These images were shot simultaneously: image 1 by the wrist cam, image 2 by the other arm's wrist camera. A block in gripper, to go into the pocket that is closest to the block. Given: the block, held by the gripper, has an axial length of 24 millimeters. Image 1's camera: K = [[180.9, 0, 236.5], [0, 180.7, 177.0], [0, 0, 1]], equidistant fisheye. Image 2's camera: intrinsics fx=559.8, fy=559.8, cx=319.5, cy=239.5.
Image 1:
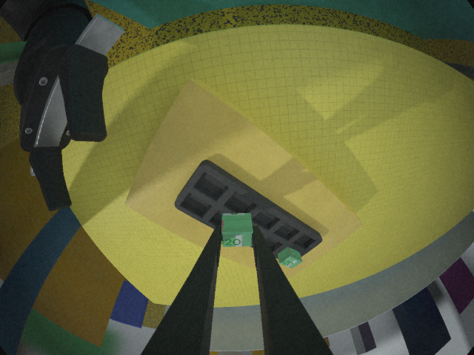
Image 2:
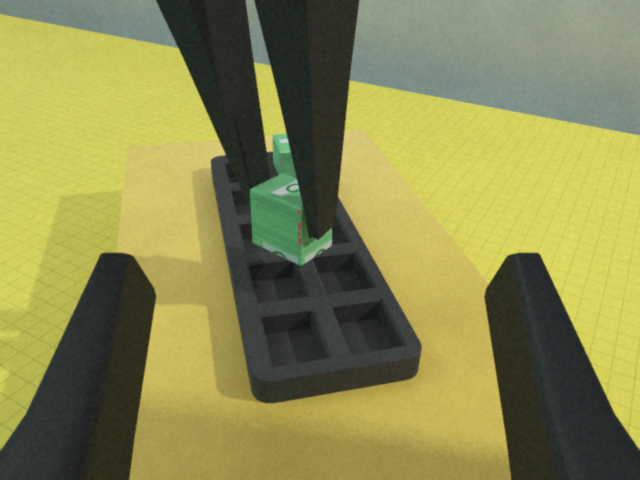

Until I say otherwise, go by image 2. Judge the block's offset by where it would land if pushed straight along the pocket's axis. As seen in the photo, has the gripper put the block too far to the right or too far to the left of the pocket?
It has put it too far to the right.
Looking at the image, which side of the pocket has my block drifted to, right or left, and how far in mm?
Right, 6.0 mm
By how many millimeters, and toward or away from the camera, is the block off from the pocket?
1.0 mm away from the camera.
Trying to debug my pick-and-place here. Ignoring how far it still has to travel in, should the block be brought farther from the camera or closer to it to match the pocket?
Closer
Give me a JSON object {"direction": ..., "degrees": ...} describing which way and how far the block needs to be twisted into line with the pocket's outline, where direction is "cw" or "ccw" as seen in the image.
{"direction": "cw", "degrees": 38}
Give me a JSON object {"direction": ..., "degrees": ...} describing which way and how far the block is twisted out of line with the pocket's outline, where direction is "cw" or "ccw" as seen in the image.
{"direction": "ccw", "degrees": 38}
